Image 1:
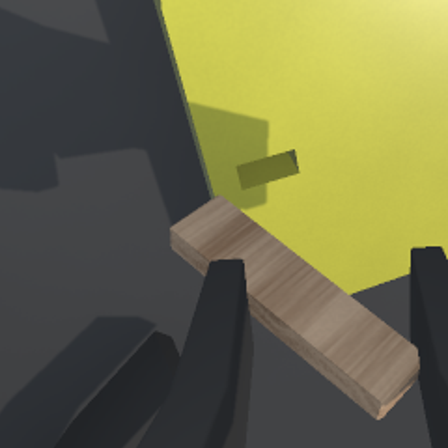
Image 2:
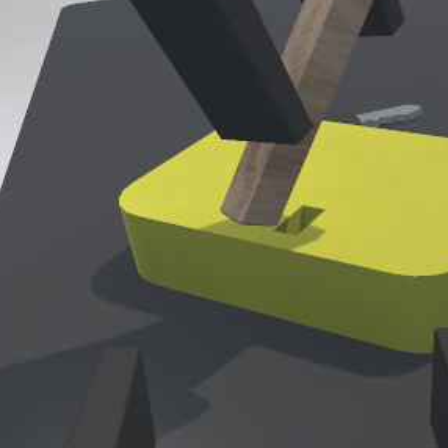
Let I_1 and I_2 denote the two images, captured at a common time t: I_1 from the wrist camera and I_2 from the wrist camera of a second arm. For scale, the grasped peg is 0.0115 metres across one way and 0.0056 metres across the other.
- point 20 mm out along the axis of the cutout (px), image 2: x=287, y=131
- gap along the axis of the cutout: 8.5 mm
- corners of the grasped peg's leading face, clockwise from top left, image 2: x=222, y=214, x=256, y=216, x=272, y=226, x=240, y=224
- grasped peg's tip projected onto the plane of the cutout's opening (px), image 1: x=185, y=193
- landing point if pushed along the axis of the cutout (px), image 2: x=255, y=258
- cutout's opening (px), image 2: x=299, y=219
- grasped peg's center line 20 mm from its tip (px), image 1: x=274, y=284
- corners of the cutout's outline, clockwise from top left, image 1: x=235, y=166, x=294, y=149, x=299, y=173, x=242, y=190
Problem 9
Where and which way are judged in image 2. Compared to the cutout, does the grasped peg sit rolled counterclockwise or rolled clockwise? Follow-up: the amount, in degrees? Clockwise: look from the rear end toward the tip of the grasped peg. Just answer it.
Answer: 6 deg clockwise
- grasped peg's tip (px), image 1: x=193, y=219
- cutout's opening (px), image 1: x=268, y=169
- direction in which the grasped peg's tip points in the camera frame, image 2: [-0.41, 0.88, 0.25]
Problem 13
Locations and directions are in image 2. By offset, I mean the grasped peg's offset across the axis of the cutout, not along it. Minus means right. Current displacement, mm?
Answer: 10.1 mm
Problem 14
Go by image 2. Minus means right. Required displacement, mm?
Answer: -10.1 mm
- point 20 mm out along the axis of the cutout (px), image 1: x=298, y=230
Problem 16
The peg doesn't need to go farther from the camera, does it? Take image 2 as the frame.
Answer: Yes, it does.
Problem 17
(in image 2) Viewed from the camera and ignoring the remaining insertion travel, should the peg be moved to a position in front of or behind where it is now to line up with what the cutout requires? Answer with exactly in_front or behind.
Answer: behind
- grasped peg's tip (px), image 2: x=248, y=220
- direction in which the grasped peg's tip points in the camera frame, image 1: [-0.78, -0.55, 0.32]
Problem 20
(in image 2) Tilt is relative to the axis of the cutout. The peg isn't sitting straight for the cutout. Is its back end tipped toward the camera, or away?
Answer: Away
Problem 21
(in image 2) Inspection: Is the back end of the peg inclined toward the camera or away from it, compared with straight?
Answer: The back end is inclined 13° away from the camera.
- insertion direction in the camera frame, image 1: [-0.39, -0.55, 0.74]
